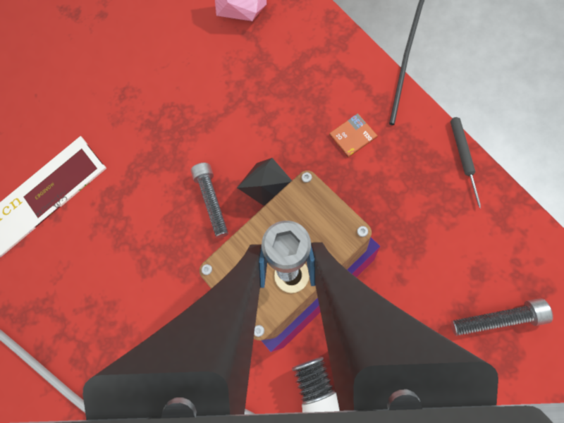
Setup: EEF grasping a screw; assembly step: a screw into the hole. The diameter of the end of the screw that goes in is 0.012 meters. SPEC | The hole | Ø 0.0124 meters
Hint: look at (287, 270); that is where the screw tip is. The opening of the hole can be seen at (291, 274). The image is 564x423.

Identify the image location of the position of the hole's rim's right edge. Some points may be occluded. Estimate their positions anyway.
(302, 274)
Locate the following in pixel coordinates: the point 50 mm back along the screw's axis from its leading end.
(286, 253)
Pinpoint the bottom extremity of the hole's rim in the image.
(291, 285)
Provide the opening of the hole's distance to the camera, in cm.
24.2 cm
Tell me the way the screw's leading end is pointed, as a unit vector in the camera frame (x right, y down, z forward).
[0.00, 0.28, 0.96]
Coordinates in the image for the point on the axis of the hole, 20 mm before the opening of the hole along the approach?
(287, 270)
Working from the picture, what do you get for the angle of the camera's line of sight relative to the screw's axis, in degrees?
8°
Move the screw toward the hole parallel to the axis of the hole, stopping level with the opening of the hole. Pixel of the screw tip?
(291, 275)
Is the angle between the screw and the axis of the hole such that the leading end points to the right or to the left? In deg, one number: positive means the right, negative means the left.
-7
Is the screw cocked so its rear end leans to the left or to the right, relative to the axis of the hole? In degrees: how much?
right, 7°
